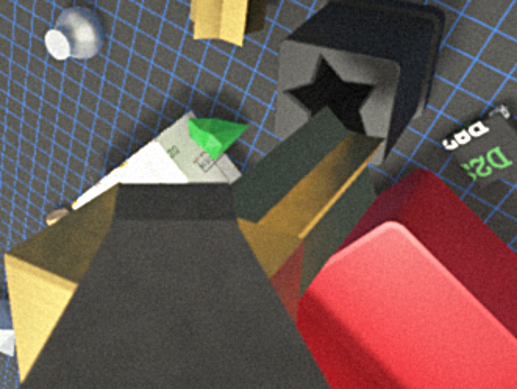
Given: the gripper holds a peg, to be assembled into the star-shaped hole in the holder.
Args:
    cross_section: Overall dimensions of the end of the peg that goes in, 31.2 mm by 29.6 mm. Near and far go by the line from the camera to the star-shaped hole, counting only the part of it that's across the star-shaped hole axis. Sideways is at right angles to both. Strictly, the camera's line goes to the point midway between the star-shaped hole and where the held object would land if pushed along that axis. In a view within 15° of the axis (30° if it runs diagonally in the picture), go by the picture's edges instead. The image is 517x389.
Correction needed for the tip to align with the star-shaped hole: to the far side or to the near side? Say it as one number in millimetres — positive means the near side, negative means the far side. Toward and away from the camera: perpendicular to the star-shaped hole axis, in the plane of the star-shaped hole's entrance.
-6
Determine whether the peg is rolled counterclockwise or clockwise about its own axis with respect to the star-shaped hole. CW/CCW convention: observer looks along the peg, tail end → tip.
counterclockwise
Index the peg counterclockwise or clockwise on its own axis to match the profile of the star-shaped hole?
clockwise
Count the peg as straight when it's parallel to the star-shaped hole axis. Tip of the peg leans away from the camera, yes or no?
Yes
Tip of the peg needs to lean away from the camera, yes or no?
No
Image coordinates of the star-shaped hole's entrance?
(331, 103)
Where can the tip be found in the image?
(337, 157)
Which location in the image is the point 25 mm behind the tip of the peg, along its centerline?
(304, 190)
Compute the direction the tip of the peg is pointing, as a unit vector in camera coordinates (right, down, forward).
[0.54, -0.36, 0.76]
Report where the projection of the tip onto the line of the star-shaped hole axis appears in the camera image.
(294, 144)
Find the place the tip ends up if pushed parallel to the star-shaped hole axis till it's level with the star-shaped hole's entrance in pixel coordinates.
(370, 114)
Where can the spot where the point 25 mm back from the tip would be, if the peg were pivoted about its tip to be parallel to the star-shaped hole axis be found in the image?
(304, 200)
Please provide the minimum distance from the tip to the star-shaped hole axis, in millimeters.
14
